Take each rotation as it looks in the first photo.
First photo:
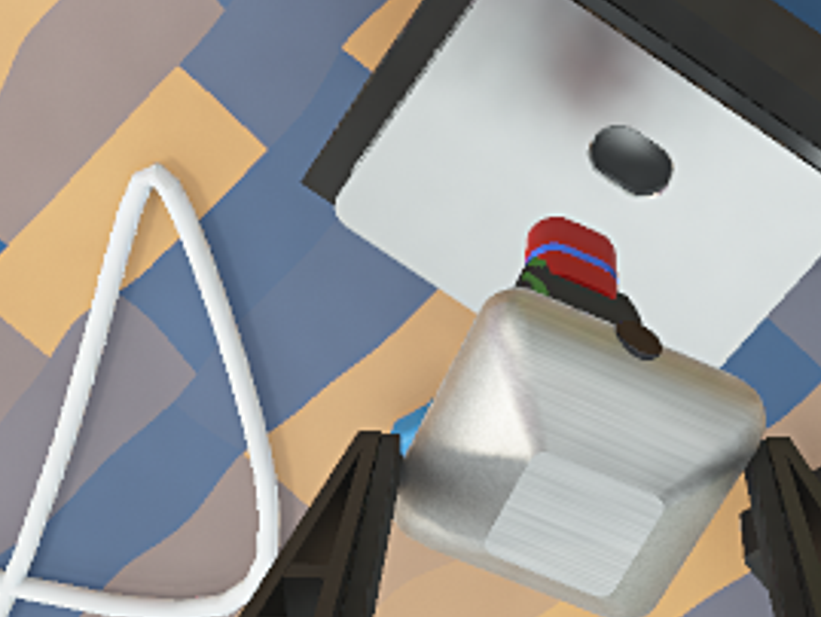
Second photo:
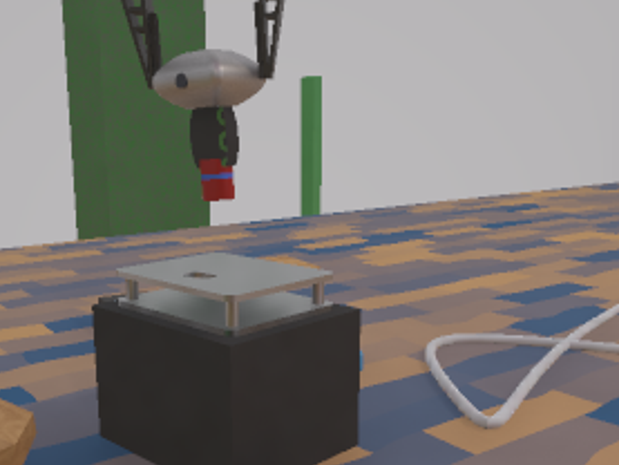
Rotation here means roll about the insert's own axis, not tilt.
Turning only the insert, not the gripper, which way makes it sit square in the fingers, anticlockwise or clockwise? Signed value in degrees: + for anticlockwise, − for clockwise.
+26
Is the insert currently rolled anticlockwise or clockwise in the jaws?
Clockwise
